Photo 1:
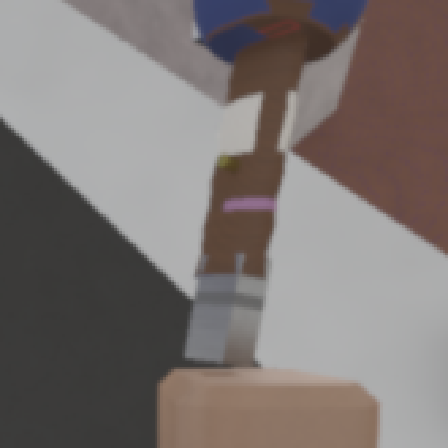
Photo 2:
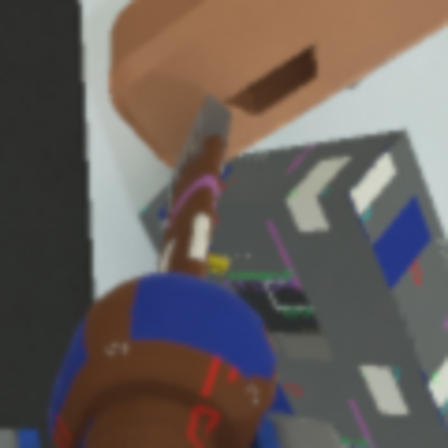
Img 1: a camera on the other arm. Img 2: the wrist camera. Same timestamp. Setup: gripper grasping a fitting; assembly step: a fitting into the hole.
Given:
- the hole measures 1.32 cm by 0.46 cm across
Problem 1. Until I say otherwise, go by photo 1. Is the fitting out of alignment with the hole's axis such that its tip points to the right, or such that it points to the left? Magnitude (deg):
left, 9 degrees
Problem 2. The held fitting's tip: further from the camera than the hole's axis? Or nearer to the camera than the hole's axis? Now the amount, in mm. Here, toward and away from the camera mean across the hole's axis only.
further, 10.7 mm
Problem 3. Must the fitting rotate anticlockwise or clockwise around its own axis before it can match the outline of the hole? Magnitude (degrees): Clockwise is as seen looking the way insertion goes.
clockwise, 35 degrees
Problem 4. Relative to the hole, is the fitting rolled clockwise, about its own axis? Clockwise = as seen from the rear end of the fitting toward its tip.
no
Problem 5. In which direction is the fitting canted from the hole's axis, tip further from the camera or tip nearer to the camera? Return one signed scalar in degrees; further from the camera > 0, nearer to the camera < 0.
-4
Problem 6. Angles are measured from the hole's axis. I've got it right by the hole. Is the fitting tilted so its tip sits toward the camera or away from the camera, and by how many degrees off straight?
Tip toward the camera, 4°
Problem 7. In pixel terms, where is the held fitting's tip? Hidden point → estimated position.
(213, 362)
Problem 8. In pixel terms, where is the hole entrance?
(218, 373)
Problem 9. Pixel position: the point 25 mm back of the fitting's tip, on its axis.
(243, 193)
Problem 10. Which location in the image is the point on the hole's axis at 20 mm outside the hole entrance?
(221, 222)
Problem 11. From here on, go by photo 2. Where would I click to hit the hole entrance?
(276, 87)
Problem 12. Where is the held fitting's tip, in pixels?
(205, 134)
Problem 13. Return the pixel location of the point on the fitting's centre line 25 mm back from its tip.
(186, 237)
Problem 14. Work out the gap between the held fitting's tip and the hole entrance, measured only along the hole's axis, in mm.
1.2 mm
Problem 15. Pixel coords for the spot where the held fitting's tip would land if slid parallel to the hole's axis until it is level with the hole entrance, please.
(204, 128)
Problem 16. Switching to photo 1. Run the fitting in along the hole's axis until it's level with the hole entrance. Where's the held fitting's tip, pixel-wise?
(213, 370)
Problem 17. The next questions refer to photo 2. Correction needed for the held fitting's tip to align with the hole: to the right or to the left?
right
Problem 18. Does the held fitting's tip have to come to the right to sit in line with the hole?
yes
